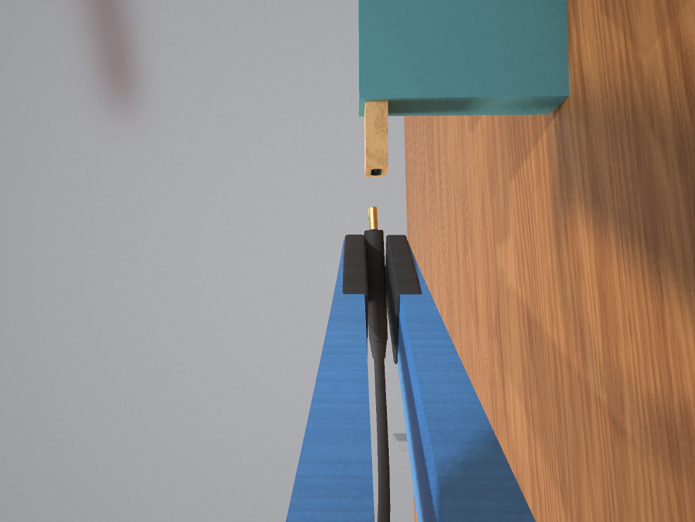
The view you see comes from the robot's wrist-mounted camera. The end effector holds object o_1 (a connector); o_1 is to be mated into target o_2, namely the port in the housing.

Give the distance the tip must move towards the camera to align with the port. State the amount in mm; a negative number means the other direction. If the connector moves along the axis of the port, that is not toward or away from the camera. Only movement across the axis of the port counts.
+1.4
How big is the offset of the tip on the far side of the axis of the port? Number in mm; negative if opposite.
+1.4
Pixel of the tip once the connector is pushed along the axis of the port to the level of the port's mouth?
(372, 173)
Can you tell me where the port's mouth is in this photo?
(376, 172)
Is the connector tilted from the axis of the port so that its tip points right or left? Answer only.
left
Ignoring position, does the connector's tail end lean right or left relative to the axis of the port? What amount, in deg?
right, 2 deg
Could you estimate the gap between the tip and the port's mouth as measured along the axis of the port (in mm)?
10.8 mm
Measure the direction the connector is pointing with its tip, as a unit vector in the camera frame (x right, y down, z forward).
[-0.04, -1.00, 0.00]
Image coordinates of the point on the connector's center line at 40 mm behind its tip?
(378, 337)
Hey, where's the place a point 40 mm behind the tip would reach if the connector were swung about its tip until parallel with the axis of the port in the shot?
(373, 338)
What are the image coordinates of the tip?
(372, 208)
